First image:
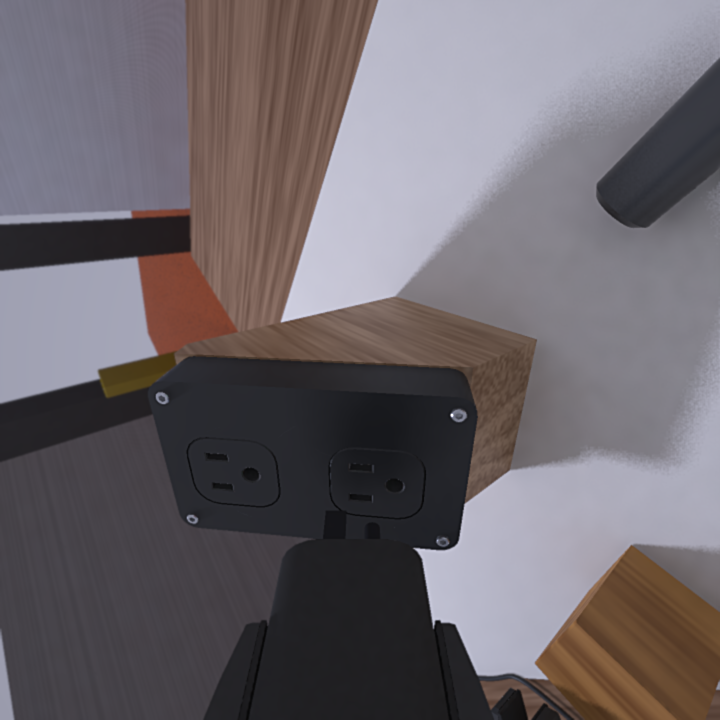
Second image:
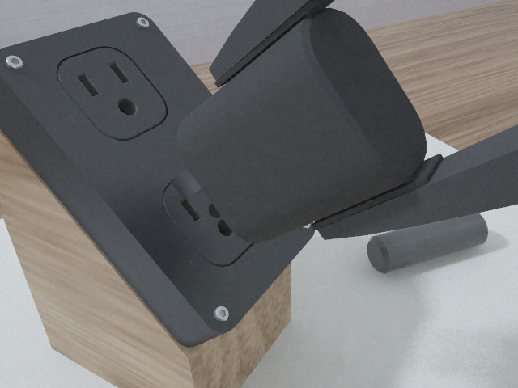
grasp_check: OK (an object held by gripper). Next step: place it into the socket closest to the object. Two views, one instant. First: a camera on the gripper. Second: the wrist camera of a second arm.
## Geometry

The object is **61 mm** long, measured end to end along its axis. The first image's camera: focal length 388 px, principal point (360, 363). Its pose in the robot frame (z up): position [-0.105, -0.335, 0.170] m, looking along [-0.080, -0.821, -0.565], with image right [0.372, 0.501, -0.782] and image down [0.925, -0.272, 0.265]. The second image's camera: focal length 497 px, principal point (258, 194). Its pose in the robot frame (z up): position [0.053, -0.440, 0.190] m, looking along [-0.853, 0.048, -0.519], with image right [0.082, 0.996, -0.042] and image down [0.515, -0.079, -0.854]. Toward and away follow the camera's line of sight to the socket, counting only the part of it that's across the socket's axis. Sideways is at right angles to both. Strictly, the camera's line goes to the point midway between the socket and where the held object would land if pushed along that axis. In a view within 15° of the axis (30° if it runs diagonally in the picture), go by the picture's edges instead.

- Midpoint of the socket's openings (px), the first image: (376, 484)
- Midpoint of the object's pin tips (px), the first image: (353, 526)
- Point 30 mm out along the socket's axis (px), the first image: (367, 567)
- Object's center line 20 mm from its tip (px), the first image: (352, 587)
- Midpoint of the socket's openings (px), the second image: (214, 212)
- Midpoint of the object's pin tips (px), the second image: (202, 194)
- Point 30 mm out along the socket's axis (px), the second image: (271, 167)
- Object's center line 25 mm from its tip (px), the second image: (258, 159)
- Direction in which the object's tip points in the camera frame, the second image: [-0.64, 0.35, 0.69]
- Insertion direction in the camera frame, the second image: [-0.57, 0.43, 0.70]
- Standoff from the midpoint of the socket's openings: 10 mm
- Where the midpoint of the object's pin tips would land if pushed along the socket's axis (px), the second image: (185, 209)
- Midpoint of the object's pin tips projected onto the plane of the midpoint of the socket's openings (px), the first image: (357, 501)
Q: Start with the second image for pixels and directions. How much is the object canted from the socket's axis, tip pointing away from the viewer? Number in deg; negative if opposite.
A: 0
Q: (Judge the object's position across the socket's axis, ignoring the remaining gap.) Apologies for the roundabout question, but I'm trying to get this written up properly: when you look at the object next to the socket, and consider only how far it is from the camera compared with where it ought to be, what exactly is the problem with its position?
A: It's too close to the camera
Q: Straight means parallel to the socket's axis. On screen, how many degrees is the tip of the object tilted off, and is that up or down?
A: 6°, up
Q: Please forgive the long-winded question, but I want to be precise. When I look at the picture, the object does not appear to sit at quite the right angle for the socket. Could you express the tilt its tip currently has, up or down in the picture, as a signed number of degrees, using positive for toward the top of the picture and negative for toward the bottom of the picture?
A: +6°
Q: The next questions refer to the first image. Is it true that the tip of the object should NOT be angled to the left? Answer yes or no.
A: yes
